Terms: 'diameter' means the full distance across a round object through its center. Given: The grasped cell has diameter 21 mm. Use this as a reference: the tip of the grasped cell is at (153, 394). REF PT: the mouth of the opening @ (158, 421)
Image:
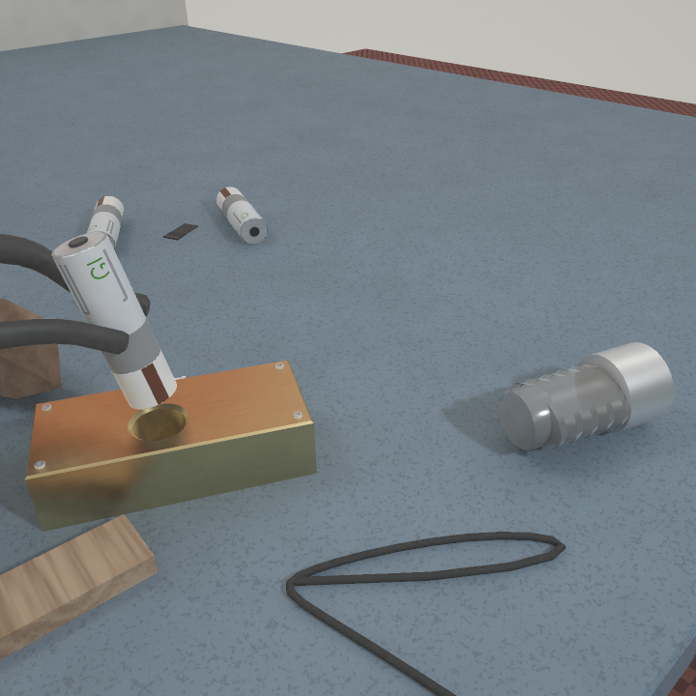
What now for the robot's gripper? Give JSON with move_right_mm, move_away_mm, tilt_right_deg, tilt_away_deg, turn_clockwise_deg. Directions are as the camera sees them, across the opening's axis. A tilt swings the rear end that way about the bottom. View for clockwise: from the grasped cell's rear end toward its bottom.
{"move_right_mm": -0.1, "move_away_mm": -6.3, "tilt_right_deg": 12, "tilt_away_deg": -5, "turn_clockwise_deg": 0}
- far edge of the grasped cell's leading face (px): (151, 382)
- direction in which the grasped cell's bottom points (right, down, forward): [0.25, 0.82, 0.52]
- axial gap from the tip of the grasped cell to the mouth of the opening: 9.8 mm
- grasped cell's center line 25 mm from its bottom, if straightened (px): (142, 343)
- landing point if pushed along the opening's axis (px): (157, 412)
